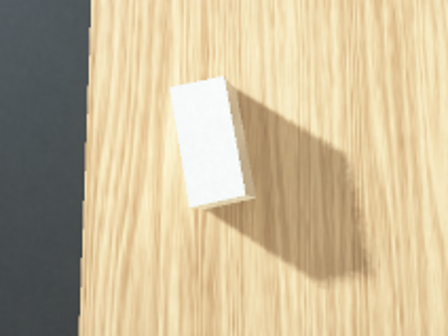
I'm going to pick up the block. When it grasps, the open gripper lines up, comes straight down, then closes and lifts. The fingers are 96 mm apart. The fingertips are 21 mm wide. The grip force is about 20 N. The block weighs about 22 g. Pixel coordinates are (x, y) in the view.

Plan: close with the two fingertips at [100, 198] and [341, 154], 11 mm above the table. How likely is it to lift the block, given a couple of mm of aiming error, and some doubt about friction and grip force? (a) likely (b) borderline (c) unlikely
a
